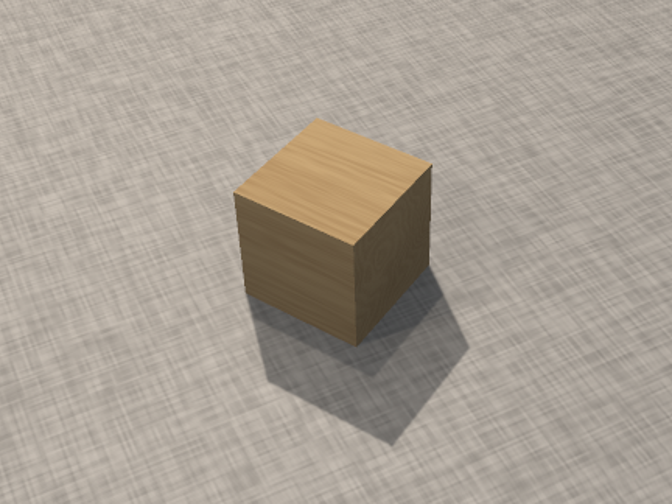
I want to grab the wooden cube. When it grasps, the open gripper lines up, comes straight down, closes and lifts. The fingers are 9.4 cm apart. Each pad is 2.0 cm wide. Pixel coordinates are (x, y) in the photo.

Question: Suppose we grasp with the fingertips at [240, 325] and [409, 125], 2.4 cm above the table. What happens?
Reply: It's held firmly, and lifts cleanly.
